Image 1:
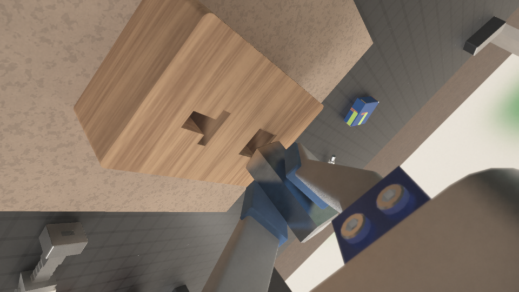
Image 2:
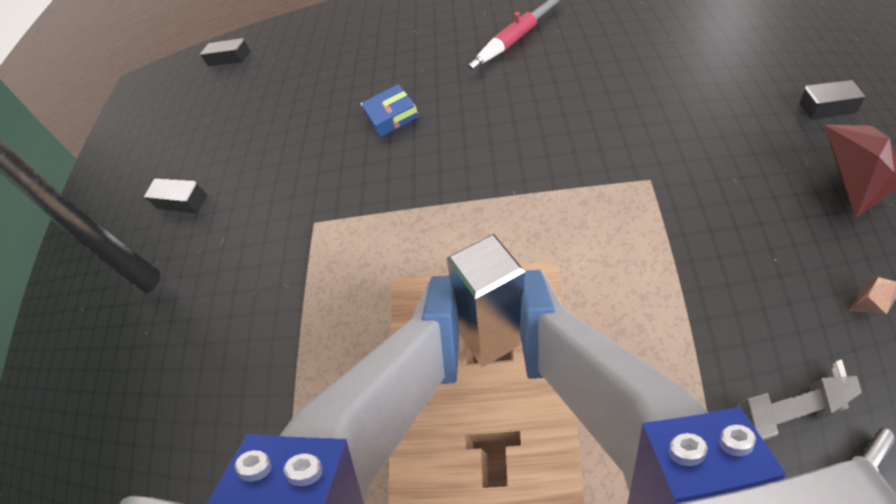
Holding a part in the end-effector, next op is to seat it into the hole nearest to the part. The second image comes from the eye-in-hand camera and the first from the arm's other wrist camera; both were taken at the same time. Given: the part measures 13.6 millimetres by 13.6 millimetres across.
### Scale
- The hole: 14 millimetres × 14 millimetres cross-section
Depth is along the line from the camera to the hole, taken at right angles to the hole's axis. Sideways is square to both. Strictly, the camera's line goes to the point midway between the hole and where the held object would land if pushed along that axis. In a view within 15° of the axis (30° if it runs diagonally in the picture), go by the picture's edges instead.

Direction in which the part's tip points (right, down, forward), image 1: [-0.57, -0.73, 0.37]
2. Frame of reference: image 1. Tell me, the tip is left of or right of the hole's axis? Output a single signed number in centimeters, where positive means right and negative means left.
-0.16
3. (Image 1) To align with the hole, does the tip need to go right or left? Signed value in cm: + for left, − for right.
-0.16
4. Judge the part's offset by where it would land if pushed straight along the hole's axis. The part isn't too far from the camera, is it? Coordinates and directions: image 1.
No, it isn't.
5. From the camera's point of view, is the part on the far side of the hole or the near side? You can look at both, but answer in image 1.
The near side
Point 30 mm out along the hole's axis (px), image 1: [300, 191]
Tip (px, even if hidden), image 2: [489, 340]
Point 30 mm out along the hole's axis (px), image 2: [473, 302]
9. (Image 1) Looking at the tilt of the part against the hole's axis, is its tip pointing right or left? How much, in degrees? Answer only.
4° right
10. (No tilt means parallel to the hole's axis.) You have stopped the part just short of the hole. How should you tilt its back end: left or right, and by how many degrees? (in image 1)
Right, 4°
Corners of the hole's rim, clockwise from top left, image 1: [260, 129], [275, 136], [256, 157], [240, 153]
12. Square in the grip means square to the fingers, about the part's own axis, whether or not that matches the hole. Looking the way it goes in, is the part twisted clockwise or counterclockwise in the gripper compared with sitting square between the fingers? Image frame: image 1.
It's twisted counterclockwise in the gripper.
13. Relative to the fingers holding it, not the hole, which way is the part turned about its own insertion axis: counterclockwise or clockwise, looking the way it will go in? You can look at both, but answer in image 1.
Counterclockwise
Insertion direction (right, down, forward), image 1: [-0.58, -0.65, 0.50]
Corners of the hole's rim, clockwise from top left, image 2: [465, 322], [507, 318], [511, 359], [466, 363]
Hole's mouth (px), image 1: [258, 144]
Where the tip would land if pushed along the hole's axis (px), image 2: [491, 346]
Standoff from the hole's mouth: 0.52 cm
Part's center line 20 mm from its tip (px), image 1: [288, 187]
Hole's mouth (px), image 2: [487, 340]
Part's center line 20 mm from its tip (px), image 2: [487, 307]
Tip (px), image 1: [261, 153]
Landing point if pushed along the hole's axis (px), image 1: [254, 145]
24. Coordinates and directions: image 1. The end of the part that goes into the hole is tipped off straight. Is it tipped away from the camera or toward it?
toward
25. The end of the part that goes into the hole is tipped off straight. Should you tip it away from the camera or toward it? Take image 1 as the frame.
away
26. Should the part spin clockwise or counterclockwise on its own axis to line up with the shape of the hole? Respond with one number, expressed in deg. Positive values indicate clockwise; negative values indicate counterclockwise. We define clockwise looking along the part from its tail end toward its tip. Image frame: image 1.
+29
